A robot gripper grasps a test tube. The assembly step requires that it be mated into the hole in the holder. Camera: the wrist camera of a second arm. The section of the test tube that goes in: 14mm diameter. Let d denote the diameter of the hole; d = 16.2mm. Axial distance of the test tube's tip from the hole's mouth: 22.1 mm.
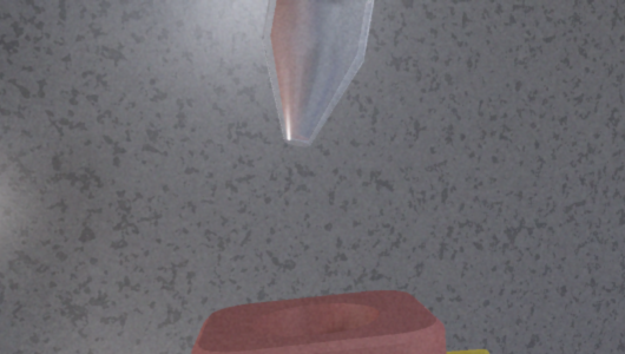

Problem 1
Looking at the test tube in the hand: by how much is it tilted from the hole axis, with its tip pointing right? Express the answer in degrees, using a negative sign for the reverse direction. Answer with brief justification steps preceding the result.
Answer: Tip at (297, 143)
10 mm back along its center line: (309, 70)
If it were straight, that would be at (289, 65)
The difference has a component of 19.8 px right
At about 7.51 px/mm, that's 19.8 / 7.51 = 2.6 mm
Its tail end leans asin(2.6 / 10) = 15° that way, so its tip points left
Final answer: -15
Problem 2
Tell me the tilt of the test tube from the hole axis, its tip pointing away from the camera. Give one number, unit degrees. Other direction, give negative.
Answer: -10
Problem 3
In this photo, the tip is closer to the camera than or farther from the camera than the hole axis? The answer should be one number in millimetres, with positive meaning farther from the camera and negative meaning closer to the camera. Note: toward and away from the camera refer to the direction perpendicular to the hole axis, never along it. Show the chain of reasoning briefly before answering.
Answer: Tip at (297, 143), hole at (315, 318)
Gap along the axis ≈ 22.1 mm
Pushed straight in, it lands at (312, 303)
Its miss has a component of 15.4 px farther from the camera
Scale that way ≈ 1.67 px/mm
Offset = 15.4 / 1.67 = 9.2 mm
Final answer: 9.2
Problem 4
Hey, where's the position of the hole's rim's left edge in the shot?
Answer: (252, 324)
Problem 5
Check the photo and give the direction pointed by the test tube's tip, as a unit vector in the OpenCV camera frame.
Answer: [-0.17, 0.99, 0.00]
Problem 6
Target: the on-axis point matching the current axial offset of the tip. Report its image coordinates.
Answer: (298, 140)
